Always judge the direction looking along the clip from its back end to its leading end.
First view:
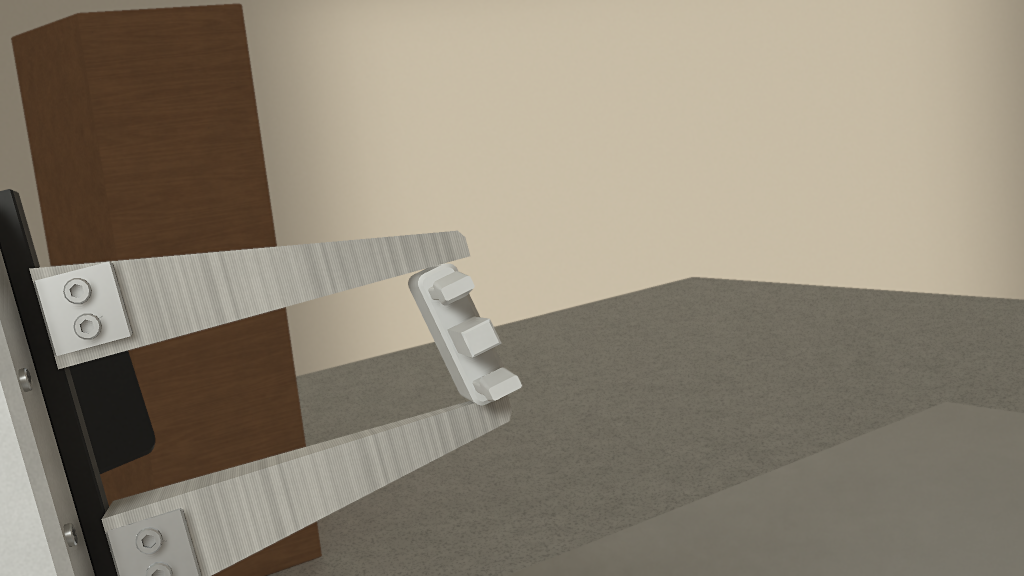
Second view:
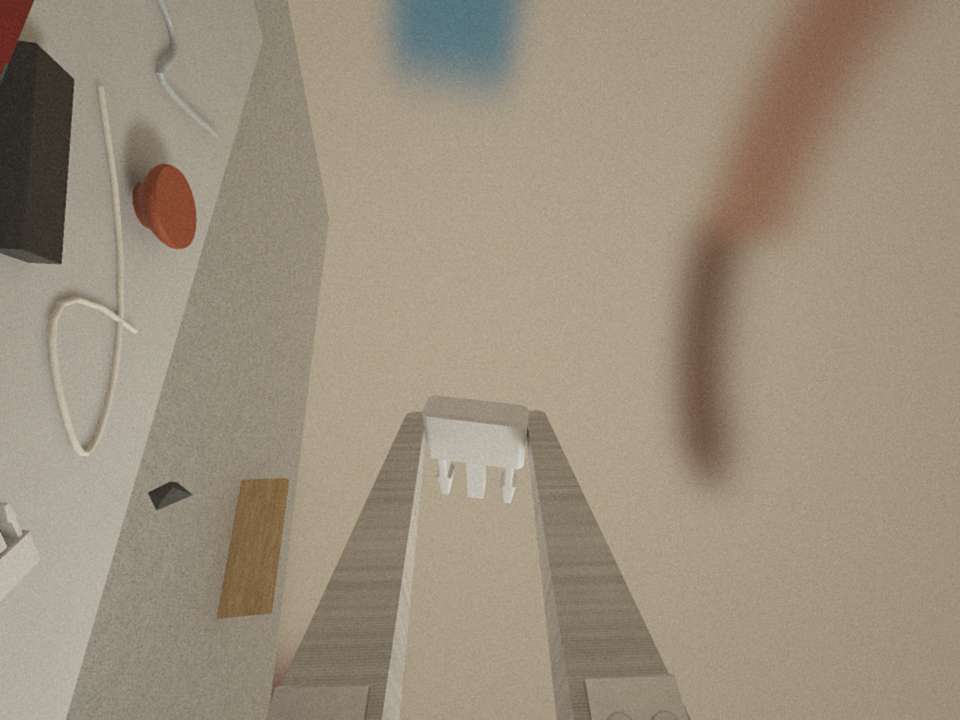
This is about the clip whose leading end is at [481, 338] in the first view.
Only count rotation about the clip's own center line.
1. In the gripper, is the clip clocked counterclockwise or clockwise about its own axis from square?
Clockwise

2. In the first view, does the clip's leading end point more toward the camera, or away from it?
Toward
